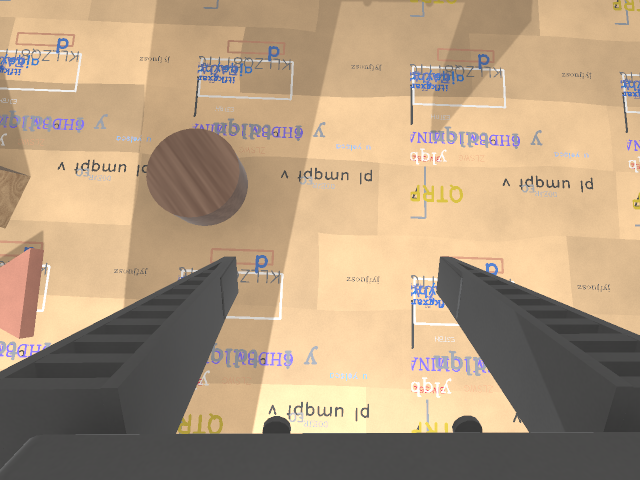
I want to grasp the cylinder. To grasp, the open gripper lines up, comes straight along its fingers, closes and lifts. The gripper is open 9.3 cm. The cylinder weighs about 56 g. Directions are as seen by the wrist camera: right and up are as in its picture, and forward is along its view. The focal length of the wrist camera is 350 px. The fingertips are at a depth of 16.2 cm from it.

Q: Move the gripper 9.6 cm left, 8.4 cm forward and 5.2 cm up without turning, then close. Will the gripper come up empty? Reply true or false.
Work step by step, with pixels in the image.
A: Open fingertips: [128, 189] and [260, 189]
Their height above the table: 1.9 cm
Way in: clear.
The fingers overlap it by 1.7 cm from their tips.
Width at the pads: 6.1 cm
Once gripped, the pads press on it head-on.
Weight: about 56 g
Center of mass: [200, 179]
The pads can hold that.
Answer: false

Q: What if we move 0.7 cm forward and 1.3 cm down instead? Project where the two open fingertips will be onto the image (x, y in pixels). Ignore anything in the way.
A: [240, 299] and [433, 299]

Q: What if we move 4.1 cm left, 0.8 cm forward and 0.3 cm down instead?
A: [156, 278] and [348, 278]

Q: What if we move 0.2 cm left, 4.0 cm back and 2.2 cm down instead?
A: [204, 348] and [471, 348]

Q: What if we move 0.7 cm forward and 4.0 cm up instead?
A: [240, 190] and [432, 191]

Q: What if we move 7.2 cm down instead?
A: [237, 431] and [437, 430]

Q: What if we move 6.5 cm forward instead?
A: [260, 264] and [404, 264]

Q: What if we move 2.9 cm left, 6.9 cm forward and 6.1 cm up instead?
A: [218, 172] and [359, 172]
